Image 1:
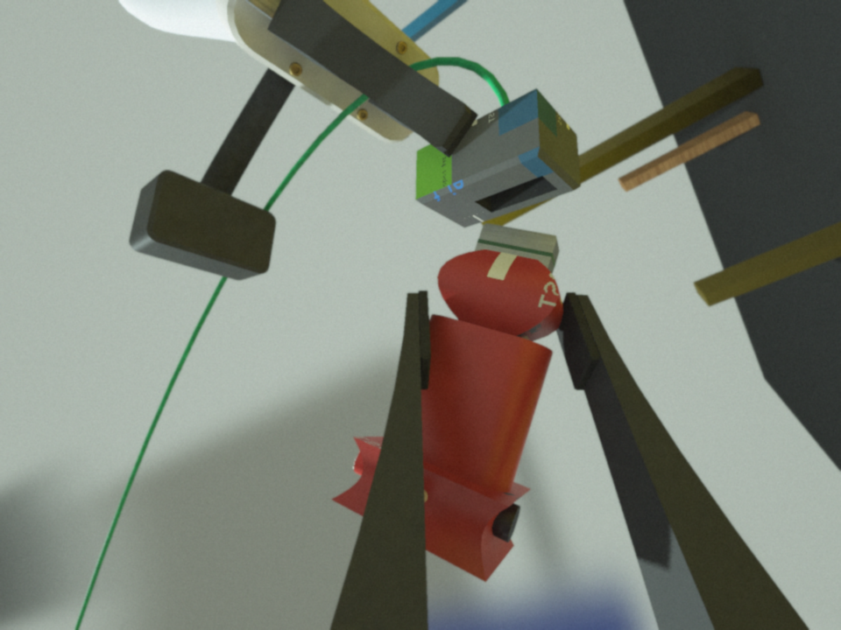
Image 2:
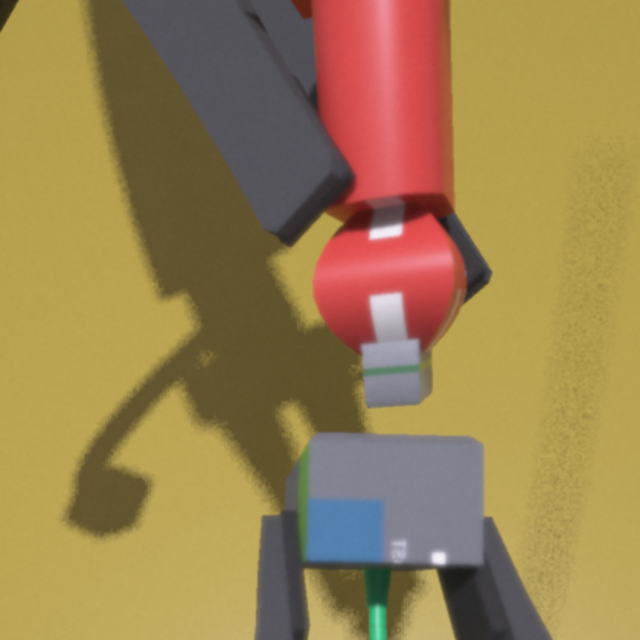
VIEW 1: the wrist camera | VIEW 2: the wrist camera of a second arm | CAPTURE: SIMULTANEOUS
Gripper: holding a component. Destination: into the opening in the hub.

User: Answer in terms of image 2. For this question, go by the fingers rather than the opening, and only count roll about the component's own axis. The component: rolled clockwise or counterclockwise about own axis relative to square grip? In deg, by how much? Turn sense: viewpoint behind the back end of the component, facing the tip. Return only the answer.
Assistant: 25° counterclockwise

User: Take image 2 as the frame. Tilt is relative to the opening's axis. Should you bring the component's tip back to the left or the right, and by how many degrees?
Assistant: The left, 3°

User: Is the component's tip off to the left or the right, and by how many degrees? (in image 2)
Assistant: The right, 3°

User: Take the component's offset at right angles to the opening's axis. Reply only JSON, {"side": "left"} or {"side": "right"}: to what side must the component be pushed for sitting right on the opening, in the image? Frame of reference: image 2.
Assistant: {"side": "left"}

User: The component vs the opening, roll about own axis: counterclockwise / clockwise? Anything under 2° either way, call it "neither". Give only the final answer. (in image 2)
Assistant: clockwise

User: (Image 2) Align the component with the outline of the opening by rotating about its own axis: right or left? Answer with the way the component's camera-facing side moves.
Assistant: right

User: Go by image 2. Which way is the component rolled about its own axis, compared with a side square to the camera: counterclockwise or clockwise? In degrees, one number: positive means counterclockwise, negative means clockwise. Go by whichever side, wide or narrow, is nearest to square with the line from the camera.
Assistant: -8

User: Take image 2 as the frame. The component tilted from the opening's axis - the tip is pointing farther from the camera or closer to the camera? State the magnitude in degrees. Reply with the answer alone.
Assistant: 19° farther

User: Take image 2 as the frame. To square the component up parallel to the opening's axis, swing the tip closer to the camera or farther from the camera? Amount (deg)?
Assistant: 19° closer
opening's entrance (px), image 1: (514, 195)
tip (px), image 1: (522, 234)
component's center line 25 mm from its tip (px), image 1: (492, 327)
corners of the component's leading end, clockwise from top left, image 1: (485, 223), (556, 235), (558, 246), (492, 234)
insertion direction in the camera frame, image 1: [0.02, -0.97, 0.24]
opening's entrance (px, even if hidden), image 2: (378, 462)
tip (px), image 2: (401, 400)
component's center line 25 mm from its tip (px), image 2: (393, 224)
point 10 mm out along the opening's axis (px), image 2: (379, 397)
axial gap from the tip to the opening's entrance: 9.6 mm
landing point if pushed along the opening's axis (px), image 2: (400, 462)
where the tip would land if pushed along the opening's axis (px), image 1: (520, 200)
